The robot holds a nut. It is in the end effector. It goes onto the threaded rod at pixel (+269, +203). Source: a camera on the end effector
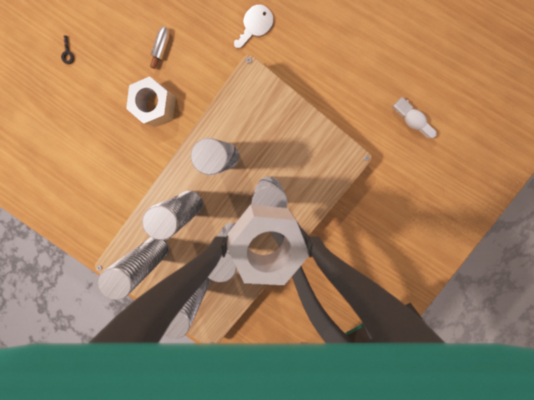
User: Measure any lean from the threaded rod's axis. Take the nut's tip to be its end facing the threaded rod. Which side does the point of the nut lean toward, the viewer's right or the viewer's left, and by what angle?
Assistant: The viewer's left, 8°
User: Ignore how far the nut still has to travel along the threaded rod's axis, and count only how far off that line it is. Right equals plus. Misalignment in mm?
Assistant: -3.2 mm
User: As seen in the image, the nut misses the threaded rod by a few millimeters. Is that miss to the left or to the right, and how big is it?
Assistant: To the left, 3.2 mm
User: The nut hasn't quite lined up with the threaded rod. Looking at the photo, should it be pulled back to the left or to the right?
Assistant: It should be pulled back to the right.
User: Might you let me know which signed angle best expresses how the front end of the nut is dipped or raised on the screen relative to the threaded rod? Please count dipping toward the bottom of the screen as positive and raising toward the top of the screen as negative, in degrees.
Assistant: -7°
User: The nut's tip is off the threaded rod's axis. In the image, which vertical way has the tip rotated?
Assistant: Up
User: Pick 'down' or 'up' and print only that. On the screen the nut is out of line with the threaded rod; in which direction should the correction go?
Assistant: up
